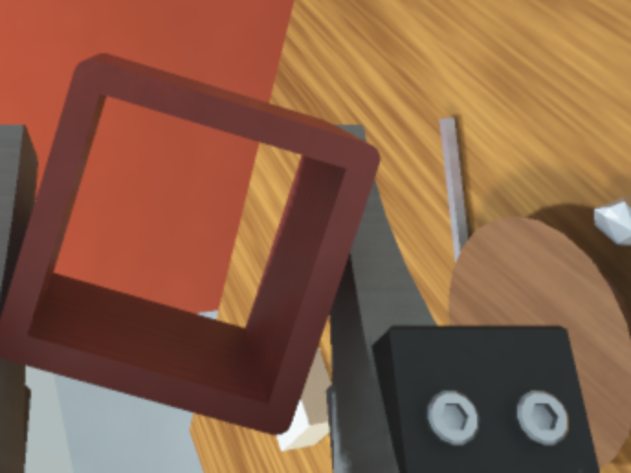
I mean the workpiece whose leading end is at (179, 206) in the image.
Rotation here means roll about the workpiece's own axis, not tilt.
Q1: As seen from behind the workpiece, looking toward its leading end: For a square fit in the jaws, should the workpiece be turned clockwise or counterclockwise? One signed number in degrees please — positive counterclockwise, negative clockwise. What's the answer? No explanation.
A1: 17
